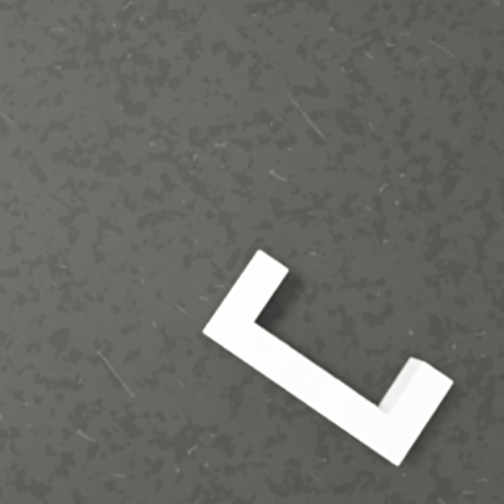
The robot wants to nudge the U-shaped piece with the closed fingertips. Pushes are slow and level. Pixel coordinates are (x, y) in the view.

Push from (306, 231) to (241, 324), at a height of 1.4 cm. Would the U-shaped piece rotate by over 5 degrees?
Yes
